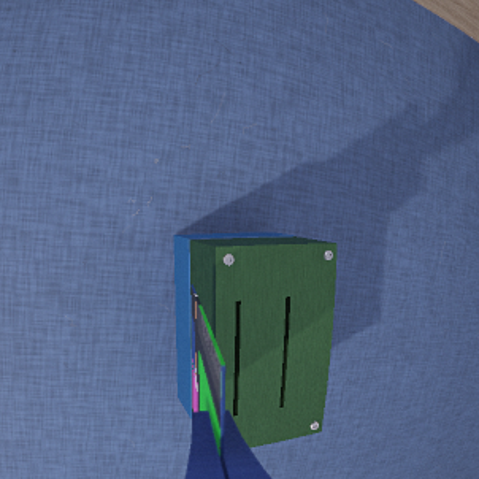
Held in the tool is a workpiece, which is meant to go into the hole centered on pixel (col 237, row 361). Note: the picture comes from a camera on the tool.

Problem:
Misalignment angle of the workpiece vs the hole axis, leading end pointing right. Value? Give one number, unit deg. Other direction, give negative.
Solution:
+12

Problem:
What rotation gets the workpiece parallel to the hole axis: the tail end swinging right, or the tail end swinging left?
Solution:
Right

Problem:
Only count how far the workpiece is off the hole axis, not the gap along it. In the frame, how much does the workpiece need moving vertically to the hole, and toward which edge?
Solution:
9.6 mm, toward the bottom edge

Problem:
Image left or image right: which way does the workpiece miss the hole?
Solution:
Image left

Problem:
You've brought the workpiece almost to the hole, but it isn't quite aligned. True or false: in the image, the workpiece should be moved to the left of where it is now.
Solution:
False

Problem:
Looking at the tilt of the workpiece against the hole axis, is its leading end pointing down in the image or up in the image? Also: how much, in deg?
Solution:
0°

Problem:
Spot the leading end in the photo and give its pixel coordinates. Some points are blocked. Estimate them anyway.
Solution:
(193, 349)

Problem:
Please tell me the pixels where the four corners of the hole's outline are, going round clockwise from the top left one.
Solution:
(235, 301), (240, 300), (237, 415), (232, 416)

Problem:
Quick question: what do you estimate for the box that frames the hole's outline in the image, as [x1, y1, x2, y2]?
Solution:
[232, 300, 240, 416]

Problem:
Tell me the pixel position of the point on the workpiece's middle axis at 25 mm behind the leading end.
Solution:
(198, 372)

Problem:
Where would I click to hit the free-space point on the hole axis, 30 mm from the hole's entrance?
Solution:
(266, 387)

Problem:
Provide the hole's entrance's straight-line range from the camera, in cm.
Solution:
19.0 cm

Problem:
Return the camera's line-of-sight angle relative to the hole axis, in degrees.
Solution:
31

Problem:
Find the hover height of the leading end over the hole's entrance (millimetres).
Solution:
5.4

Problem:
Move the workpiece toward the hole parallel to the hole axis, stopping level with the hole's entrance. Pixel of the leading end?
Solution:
(189, 345)

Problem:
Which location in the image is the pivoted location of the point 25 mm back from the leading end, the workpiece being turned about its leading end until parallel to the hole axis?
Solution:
(212, 371)
